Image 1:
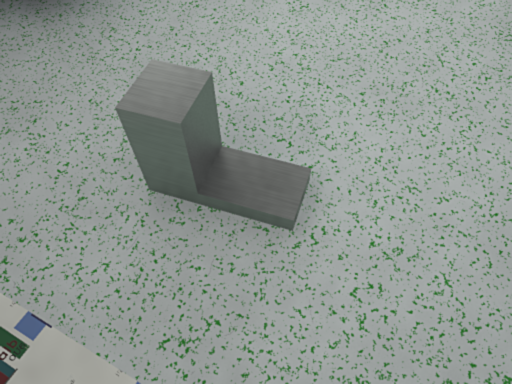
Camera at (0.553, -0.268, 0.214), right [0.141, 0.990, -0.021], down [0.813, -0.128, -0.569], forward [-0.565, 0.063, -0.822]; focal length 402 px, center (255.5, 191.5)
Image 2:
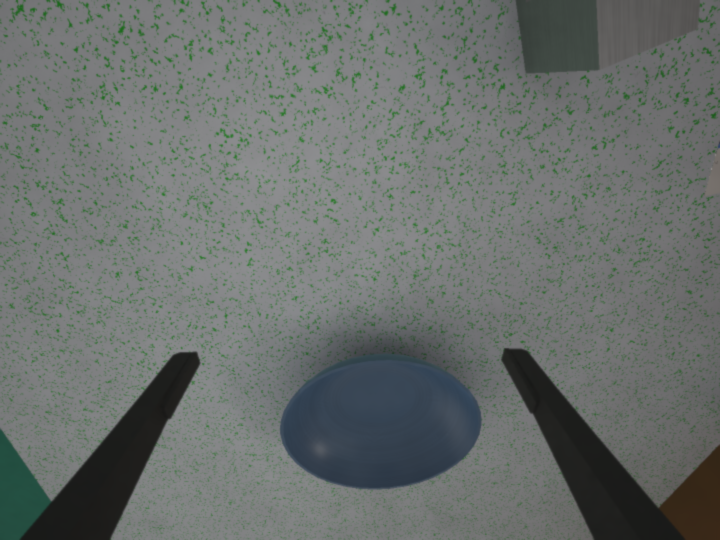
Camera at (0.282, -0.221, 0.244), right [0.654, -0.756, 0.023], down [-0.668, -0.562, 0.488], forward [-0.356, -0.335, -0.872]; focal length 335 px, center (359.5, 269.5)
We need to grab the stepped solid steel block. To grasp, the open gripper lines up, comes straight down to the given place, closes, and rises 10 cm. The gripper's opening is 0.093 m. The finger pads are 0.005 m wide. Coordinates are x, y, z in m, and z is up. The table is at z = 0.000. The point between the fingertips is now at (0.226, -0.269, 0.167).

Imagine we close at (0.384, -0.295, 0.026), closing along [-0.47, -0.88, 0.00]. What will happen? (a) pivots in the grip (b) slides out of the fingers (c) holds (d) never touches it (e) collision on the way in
c
